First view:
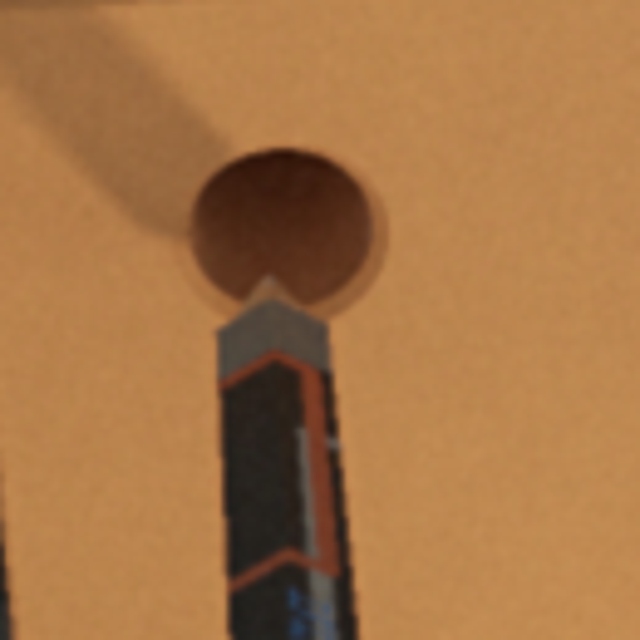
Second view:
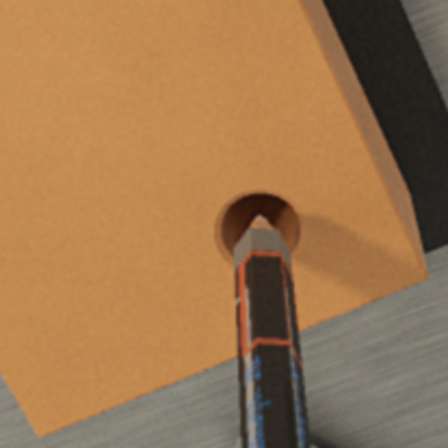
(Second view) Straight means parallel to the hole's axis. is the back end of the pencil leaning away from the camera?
yes
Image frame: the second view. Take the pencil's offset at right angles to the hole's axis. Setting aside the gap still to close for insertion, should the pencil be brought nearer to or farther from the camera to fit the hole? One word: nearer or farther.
farther
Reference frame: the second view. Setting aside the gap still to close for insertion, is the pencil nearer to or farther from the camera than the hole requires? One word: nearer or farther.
nearer
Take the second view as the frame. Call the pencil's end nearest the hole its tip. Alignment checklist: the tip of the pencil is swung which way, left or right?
left
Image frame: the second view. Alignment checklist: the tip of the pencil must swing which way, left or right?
right
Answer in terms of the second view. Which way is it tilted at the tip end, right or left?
left
